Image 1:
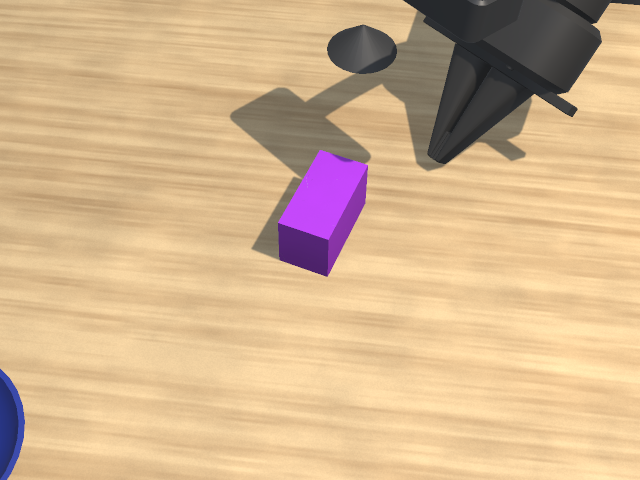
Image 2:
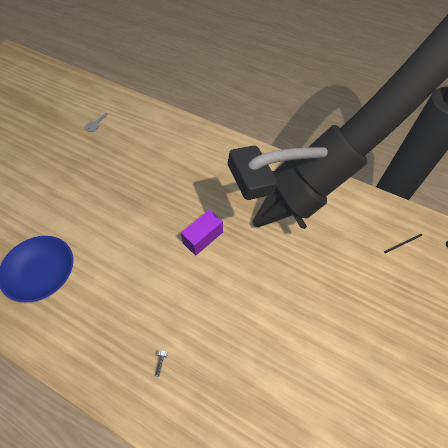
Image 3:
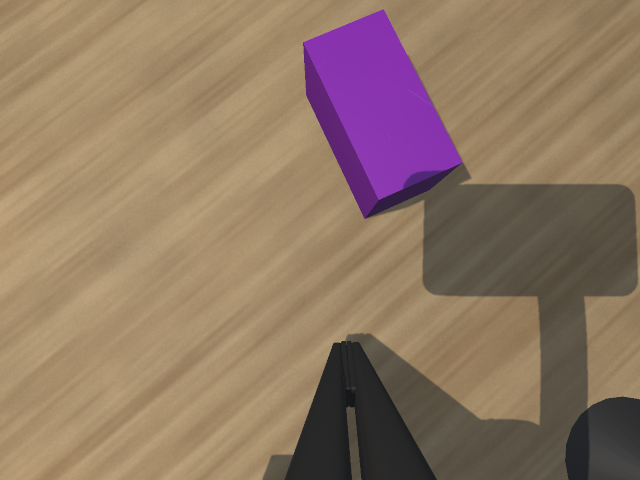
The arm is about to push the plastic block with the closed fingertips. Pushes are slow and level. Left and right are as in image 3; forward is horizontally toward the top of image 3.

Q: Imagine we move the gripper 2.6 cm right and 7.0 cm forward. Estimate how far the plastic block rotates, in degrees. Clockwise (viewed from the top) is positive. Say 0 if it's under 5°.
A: -17

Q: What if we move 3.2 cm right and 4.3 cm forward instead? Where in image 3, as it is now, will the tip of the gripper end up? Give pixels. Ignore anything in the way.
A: (426, 236)

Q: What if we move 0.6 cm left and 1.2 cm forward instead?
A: (330, 318)
